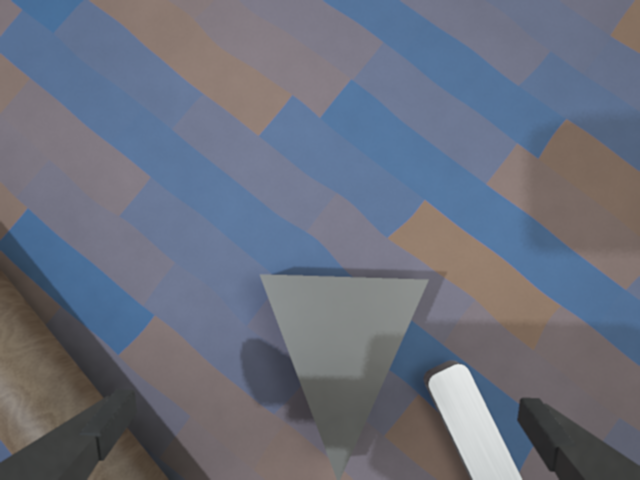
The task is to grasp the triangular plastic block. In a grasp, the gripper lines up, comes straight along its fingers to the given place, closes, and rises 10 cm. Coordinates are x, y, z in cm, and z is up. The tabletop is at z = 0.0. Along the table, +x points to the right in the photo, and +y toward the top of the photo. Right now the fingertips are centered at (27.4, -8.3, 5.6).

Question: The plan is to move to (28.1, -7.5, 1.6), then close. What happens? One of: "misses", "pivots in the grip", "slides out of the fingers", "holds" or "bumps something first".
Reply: holds

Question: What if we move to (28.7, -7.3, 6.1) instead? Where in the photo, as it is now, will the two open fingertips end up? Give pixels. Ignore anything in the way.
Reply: (177, 370) and (576, 377)

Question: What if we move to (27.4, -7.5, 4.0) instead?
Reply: (159, 362) and (494, 368)
